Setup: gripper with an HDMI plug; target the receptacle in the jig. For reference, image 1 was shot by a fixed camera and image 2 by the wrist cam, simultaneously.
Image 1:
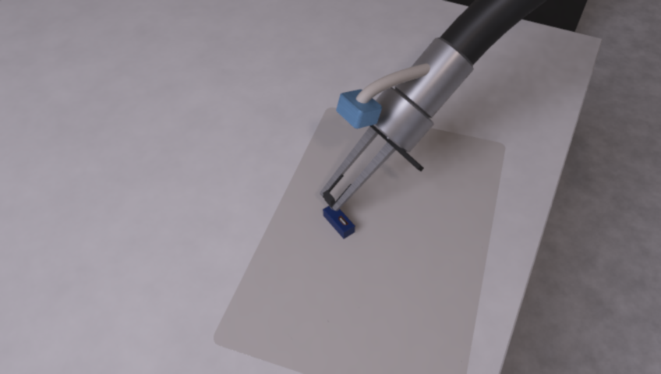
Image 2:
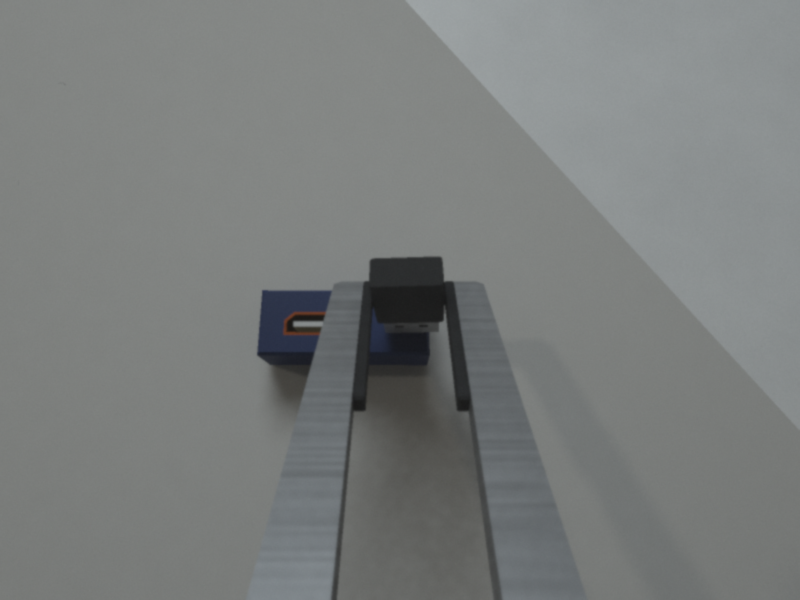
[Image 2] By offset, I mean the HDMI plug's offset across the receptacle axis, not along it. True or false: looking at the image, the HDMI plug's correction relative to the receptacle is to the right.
False
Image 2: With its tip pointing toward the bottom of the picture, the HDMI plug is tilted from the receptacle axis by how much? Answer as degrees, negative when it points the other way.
10
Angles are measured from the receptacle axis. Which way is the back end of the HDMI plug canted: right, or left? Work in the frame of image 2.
It's canted left.
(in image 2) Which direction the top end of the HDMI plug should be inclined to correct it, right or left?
It should be inclined to the right.
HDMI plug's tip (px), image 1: (331,206)
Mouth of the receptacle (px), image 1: (342,220)
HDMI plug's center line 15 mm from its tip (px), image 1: (329,200)
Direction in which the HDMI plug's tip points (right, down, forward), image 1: [0.13, 0.50, 0.86]
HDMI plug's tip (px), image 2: (412,325)
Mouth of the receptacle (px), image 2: (313,323)
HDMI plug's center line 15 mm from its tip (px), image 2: (409,299)
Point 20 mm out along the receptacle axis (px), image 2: (300,302)
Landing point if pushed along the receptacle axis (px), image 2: (412,326)
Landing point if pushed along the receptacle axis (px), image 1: (331,207)
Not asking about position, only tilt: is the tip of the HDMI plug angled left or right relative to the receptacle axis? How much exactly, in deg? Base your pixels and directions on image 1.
6 degrees right
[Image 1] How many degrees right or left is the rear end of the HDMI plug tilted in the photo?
6° left.
